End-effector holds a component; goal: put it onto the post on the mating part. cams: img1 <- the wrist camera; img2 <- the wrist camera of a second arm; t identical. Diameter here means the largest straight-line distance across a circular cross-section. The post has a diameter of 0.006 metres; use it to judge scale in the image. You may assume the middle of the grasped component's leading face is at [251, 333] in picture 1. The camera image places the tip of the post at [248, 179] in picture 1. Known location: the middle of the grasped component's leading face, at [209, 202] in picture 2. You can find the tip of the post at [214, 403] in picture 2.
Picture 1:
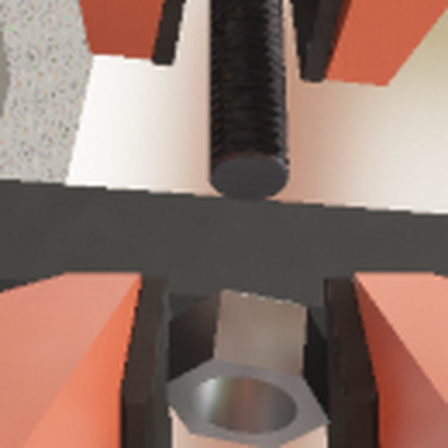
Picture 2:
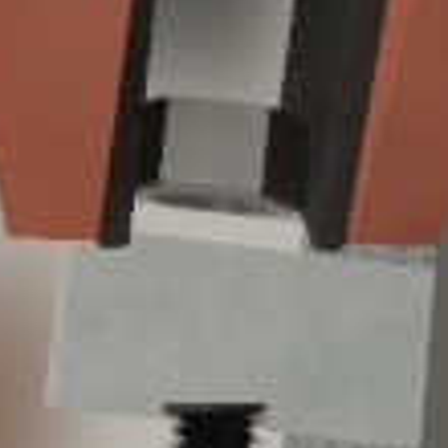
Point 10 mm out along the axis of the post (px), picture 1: [250, 305]
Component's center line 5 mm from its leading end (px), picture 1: [244, 404]
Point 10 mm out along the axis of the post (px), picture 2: [214, 223]
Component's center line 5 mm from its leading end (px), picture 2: [219, 117]
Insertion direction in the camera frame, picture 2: [0.00, 0.98, -0.20]
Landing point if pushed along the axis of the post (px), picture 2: [210, 404]
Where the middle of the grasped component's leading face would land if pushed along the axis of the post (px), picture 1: [249, 189]
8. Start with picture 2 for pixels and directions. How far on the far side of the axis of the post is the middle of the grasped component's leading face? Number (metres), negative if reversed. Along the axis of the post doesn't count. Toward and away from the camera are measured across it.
0.0012
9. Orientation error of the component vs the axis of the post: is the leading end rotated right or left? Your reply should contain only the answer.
Left
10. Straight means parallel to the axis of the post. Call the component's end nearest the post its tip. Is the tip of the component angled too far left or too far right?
Too far left
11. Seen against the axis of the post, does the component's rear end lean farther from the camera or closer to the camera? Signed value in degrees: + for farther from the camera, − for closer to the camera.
0
